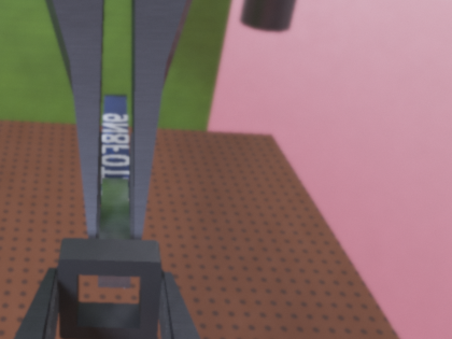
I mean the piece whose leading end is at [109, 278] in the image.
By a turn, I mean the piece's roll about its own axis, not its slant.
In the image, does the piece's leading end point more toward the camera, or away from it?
Away
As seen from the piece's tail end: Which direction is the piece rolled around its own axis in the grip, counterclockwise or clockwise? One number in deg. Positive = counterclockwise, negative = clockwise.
0
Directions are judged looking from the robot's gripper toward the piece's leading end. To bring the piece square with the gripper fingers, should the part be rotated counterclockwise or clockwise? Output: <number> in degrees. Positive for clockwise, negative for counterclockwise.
0
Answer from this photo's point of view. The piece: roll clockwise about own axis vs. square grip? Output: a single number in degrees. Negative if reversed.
0
